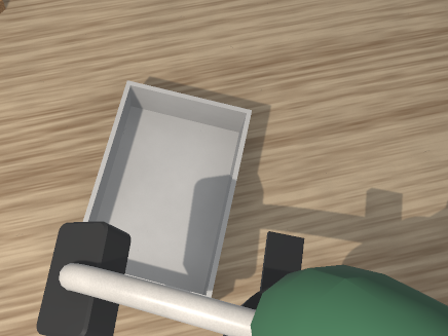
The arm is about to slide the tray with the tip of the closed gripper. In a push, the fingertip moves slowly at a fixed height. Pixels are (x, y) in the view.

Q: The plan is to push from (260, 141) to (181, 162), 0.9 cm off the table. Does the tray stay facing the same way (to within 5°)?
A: No.

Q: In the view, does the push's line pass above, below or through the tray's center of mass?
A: Above it

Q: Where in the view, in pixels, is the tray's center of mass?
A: (164, 194)

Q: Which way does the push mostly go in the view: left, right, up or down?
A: left
